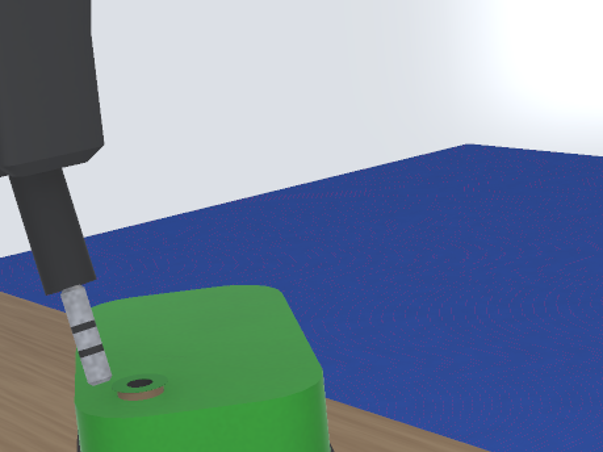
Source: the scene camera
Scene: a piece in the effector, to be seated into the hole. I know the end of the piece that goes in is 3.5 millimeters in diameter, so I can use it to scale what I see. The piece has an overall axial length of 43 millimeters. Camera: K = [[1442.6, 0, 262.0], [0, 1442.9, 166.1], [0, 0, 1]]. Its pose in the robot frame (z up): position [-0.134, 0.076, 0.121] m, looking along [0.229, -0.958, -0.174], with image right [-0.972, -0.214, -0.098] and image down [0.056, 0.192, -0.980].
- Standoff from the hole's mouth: 1.9 mm

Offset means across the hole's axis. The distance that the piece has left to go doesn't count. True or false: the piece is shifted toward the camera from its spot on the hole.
True

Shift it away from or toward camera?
Away
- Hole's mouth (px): (139, 383)
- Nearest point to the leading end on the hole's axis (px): (138, 370)
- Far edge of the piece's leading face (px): (101, 382)
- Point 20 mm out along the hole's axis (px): (123, 247)
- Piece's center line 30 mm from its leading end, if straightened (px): (75, 172)

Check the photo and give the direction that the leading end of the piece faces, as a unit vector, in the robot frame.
[-0.26, 0.18, -0.95]

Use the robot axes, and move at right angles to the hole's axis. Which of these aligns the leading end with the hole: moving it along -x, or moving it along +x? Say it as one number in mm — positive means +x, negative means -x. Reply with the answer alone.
-3.9

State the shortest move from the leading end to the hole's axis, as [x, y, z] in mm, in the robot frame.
[-3.9, -5.0, 0.0]

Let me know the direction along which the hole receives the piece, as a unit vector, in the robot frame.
[0.00, 0.00, -1.00]

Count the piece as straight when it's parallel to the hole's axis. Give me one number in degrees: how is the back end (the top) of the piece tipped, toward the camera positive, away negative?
-15°

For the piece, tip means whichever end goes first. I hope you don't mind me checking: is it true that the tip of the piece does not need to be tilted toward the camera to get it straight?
Yes
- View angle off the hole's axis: 72°
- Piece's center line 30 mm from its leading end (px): (37, 179)
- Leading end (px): (101, 383)
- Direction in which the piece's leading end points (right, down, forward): [0.31, 0.95, -0.07]
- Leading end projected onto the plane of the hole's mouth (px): (102, 396)

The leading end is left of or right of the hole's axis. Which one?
Left

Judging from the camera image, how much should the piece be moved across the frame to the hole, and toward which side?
5.4 mm toward the right
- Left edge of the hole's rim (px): (126, 385)
